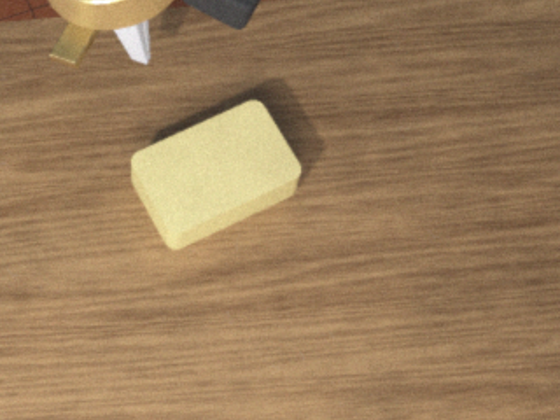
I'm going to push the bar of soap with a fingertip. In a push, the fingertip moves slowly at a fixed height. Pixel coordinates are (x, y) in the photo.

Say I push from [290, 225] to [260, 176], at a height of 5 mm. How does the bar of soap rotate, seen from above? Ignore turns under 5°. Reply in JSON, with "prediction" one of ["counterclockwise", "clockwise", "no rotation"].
{"prediction": "counterclockwise"}

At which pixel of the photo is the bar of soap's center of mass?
[215, 174]

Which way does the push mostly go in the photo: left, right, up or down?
up
